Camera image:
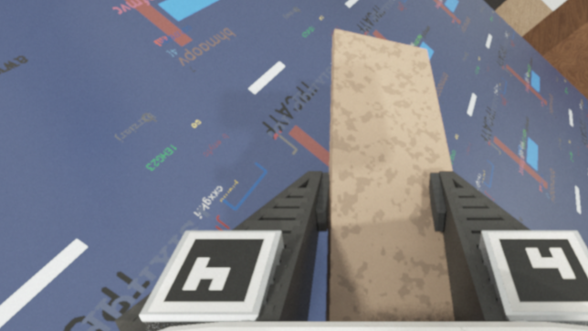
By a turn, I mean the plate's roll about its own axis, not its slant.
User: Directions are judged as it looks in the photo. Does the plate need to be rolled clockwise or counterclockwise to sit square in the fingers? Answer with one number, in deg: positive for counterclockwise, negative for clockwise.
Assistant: 18

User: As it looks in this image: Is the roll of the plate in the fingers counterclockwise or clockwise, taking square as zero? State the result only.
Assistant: Clockwise

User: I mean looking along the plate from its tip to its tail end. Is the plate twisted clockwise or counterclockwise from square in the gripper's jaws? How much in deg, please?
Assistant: 18 degrees counterclockwise

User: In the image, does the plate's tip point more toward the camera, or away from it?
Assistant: Away
